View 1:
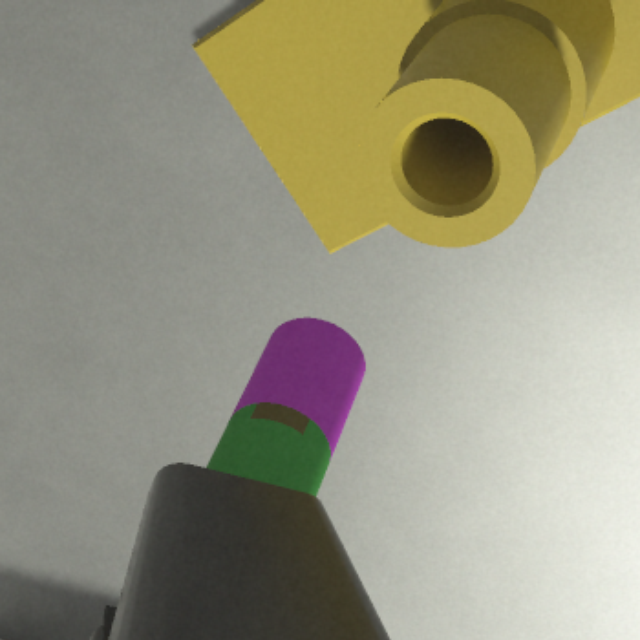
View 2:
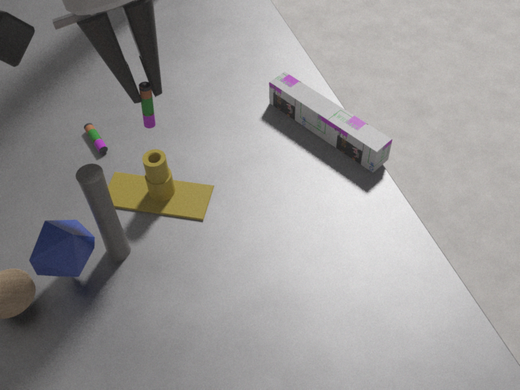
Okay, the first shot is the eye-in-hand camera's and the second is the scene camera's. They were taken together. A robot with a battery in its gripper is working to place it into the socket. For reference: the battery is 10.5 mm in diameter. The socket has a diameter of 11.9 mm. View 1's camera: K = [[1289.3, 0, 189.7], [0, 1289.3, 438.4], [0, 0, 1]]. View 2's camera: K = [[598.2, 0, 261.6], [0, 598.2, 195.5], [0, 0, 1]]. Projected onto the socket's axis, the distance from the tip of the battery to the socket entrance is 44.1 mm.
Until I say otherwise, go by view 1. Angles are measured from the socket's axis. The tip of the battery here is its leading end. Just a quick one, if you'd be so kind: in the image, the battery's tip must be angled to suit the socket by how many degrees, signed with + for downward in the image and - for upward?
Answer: +7°
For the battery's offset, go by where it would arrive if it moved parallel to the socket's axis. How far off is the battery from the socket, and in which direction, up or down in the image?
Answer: 2.9 mm down
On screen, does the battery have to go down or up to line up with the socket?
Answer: Up
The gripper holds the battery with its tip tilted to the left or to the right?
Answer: The tip is tilted to the left.
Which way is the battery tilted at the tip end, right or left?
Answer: Left
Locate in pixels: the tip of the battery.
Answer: [317, 356]
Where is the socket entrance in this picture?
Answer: [444, 166]
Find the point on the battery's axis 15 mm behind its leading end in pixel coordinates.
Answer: [274, 452]
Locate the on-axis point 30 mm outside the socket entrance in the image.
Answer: [377, 273]
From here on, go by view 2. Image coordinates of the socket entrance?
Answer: [153, 157]
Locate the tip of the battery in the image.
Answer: [149, 125]
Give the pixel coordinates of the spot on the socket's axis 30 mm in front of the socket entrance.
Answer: [148, 136]
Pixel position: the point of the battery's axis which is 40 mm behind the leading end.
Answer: [145, 88]
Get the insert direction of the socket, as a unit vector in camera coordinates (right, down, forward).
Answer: [0.02, 0.62, 0.79]
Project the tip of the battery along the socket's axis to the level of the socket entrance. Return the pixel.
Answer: [157, 157]
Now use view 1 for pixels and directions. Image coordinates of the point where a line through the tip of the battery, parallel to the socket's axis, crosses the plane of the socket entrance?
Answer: [426, 184]
